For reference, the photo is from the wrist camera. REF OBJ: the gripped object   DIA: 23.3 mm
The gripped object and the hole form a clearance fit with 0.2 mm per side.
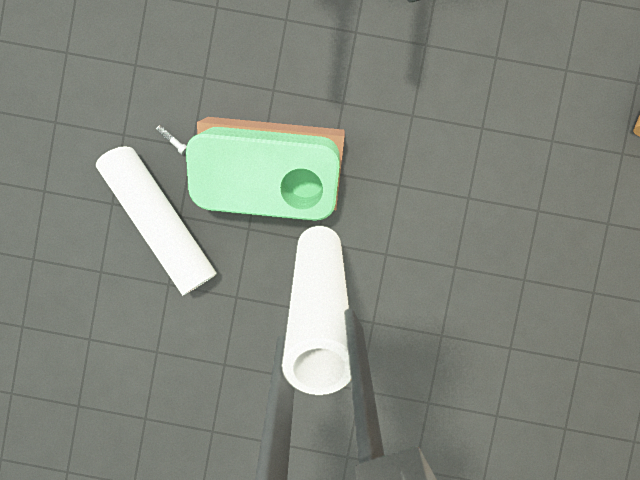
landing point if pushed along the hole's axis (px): (320, 233)
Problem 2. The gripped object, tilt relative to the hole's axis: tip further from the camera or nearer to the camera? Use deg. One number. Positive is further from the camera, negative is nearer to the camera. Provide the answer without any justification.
2
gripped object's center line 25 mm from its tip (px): (319, 268)
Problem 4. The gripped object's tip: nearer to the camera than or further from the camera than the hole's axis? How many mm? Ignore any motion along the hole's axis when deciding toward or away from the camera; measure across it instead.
23.8 mm further
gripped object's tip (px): (319, 246)
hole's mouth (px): (301, 189)
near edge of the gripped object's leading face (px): (323, 226)
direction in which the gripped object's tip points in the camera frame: [0.00, -0.41, 0.91]
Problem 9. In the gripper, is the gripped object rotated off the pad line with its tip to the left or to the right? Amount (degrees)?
0°
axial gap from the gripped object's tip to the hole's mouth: 16.6 mm
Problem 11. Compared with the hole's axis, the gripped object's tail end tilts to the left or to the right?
right
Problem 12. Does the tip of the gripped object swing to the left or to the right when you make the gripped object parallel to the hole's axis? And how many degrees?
3° right
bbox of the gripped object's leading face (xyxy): [297, 226, 340, 265]
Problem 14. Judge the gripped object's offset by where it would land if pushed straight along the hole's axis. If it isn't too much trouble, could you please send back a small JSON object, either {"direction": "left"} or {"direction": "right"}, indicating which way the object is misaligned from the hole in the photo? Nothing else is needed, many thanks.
{"direction": "right"}
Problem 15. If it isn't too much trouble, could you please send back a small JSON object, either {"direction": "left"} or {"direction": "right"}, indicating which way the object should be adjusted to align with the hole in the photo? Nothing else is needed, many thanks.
{"direction": "left"}
